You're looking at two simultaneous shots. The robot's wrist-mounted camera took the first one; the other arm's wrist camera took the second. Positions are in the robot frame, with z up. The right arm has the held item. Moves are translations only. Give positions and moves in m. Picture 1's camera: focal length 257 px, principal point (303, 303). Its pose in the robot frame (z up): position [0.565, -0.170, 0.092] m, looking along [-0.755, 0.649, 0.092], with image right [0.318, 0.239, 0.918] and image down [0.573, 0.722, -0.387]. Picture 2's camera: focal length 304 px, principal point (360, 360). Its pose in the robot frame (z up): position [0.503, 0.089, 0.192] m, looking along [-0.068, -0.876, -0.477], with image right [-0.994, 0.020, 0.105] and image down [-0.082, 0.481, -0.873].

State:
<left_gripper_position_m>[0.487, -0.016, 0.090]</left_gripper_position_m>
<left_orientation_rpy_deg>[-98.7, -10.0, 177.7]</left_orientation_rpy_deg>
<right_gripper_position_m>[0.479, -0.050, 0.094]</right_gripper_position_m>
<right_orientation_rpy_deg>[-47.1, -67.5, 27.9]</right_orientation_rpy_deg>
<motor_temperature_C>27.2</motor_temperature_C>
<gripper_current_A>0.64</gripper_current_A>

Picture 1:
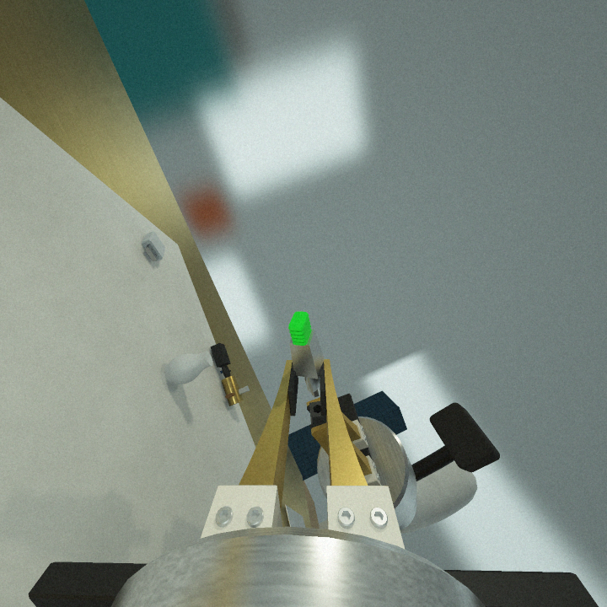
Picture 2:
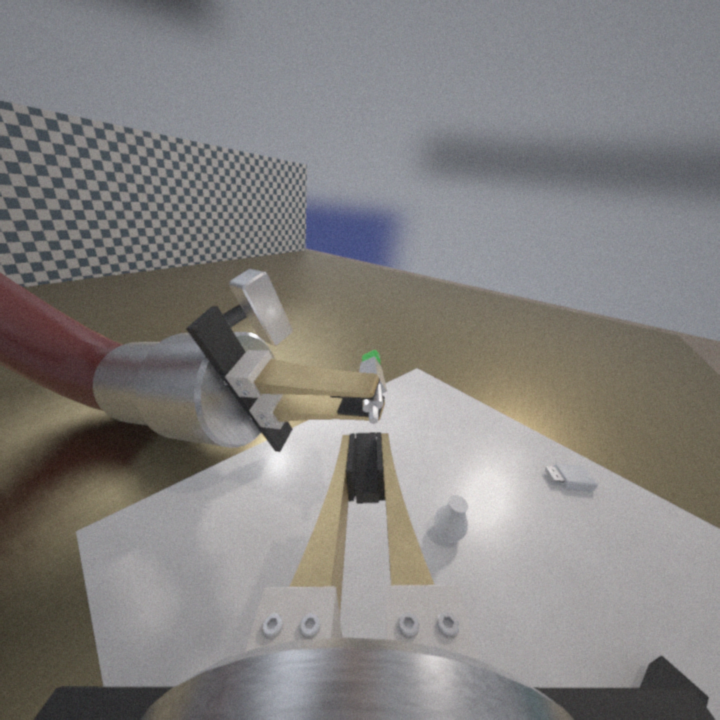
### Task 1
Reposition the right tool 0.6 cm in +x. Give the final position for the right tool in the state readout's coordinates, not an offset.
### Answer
[0.485, -0.050, 0.094]
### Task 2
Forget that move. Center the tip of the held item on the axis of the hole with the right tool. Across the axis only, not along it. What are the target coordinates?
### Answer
[0.483, -0.050, 0.093]
